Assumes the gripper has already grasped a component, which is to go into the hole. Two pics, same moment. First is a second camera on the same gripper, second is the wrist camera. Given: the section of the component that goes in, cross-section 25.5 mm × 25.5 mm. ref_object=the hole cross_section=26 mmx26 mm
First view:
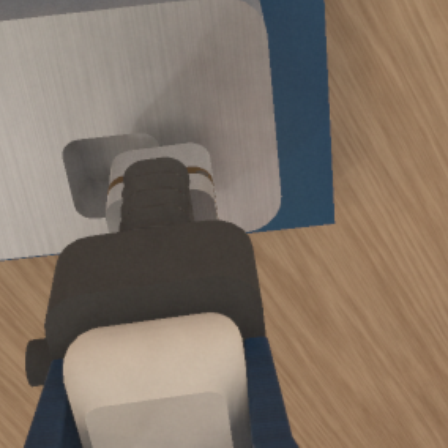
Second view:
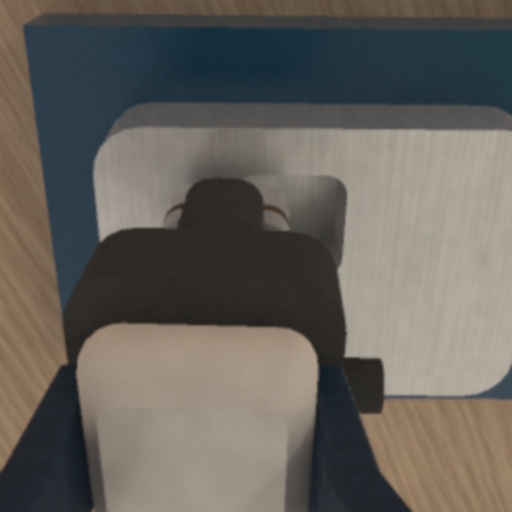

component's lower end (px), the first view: x=165, y=185
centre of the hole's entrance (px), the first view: x=116, y=177
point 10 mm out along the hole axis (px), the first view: x=112, y=199
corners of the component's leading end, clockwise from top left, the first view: x=111, y=153, x=205, y=140, x=216, y=216, x=126, y=228
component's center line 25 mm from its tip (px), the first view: x=165, y=248
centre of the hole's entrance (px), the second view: x=288, y=228
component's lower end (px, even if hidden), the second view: x=230, y=236
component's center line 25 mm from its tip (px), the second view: x=222, y=291
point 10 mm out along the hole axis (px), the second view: x=291, y=247
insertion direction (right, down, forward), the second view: [0.00, -0.47, 0.88]
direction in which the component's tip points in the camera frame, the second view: [0.03, -0.47, 0.88]
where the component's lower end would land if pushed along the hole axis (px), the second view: x=230, y=225
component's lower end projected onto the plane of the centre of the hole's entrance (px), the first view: x=165, y=172
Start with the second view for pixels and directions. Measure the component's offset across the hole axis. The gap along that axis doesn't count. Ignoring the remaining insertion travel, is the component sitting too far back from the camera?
No.
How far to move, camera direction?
1.1 mm away from the camera.
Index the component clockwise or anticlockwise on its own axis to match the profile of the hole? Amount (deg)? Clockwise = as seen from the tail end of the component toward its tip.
0.0°
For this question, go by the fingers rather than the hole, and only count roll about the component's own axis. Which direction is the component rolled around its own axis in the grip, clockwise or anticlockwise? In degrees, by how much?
0.0°
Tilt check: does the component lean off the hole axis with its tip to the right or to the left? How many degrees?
2.0° right
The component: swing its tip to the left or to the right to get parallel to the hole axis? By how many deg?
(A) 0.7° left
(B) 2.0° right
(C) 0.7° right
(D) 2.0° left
D
